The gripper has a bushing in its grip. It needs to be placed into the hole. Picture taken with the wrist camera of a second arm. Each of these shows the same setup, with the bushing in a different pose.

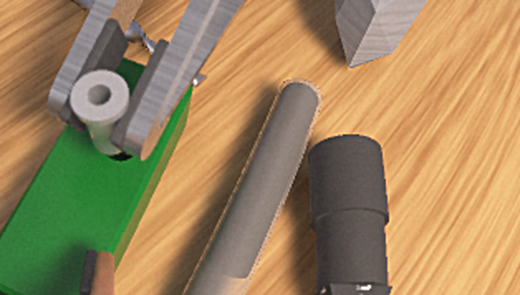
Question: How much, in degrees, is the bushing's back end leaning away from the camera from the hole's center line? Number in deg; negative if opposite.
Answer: -2

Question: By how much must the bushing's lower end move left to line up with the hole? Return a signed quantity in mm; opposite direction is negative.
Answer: -2.1

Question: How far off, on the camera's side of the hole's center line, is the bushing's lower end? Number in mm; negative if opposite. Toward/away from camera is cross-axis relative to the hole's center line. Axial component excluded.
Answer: 4.4
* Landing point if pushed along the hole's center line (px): (112, 161)

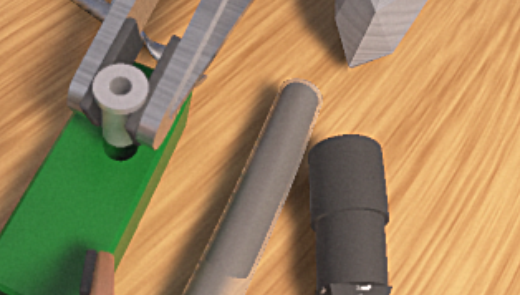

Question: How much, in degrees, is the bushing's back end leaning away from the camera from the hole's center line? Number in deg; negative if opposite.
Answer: 0

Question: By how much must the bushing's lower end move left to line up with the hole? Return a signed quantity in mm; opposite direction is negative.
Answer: 0.0

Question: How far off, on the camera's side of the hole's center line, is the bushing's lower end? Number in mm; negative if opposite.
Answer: 0.0
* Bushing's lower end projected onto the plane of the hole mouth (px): (120, 145)
